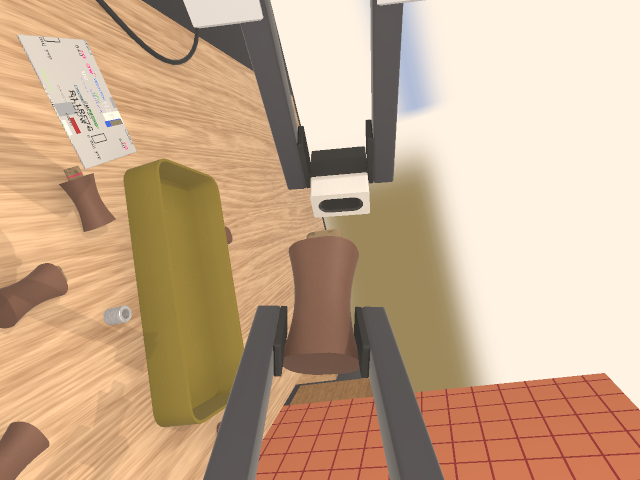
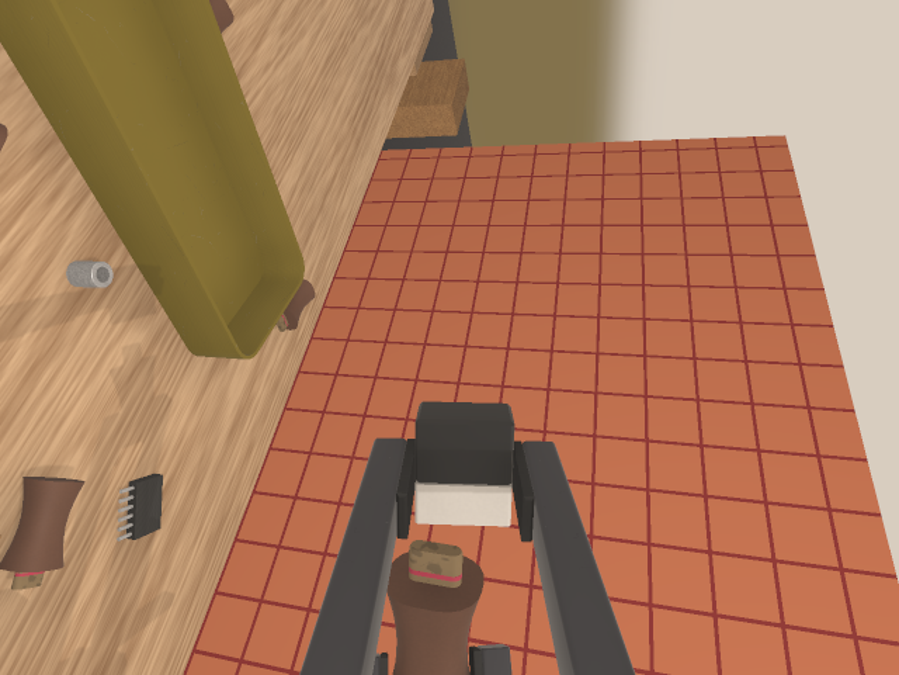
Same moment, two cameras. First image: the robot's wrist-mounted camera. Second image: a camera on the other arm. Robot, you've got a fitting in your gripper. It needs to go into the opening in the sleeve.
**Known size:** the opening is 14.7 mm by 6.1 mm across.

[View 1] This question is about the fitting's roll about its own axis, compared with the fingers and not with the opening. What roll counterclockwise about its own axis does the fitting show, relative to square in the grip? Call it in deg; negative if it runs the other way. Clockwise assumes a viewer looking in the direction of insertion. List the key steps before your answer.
Across its leading end, its midline runs from (308, 236) to (341, 231)
Square in the fingers, that would run from (307, 233) to (341, 234)
So it's rolled about 18° counterclockwise
=> 18
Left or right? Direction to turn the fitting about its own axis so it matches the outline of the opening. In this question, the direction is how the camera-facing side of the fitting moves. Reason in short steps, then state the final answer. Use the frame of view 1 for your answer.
Across its leading end, its midline runs from (308, 236) to (341, 231)
Matched to the opening, that would run from (307, 234) to (341, 232)
So it's rolled about 10° left
=> Right
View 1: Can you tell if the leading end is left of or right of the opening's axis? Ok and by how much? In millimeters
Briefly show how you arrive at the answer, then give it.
Leading end at (324, 233), opening at (340, 205)
Gap along the axis ≈ 11.0 mm
Pushed straight in, it lands at (324, 209)
Its miss has a component of 16.4 px left
Scale that way ≈ 2.74 px/mm
Offset = 16.4 / 2.74 = 6.0 mm
=> Left, 6.0 mm
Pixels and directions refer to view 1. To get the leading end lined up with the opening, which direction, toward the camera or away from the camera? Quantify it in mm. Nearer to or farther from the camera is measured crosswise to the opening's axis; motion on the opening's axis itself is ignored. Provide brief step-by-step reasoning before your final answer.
View 1: leading end at (324, 233), opening at (340, 205)
View 2: leading end at (436, 547), opening at (463, 510)
Let g be the gap along the axis, d the offset away from view 1's camera, and s the offset to the right in view 1
s ≈ -6.0 mm
In view 1 it looks 9.8 mm out along the axis: 0.77 g + 0.64 d + 0.02 s = 9.8
In view 2 it looks 8.7 mm out along the axis: 0.86 g - 0.5 d - 0.05 s = 8.7
Solving: g = 11.0 mm, d = 2.2 mm
=> Toward, 2.2 mm
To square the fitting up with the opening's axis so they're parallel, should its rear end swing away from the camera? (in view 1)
No
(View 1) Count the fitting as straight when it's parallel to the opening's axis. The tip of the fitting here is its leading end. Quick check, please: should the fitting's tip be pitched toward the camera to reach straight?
No
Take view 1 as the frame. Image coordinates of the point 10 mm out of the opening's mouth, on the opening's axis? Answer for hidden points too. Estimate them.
(341, 227)
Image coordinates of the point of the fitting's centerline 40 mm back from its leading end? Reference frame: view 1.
(321, 345)
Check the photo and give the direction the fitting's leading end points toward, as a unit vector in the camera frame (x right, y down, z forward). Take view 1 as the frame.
[0.03, -0.83, 0.56]
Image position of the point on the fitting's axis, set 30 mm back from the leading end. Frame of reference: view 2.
(431, 653)
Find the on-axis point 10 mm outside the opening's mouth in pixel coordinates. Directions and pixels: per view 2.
(462, 549)
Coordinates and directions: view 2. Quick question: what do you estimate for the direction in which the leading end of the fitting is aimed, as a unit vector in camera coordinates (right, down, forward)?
[0.04, -0.97, -0.25]
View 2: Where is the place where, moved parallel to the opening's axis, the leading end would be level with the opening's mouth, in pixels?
(436, 505)
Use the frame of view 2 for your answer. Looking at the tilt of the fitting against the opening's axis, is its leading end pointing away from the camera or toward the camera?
Toward
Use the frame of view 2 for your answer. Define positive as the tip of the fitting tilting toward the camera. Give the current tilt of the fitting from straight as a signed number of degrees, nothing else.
2
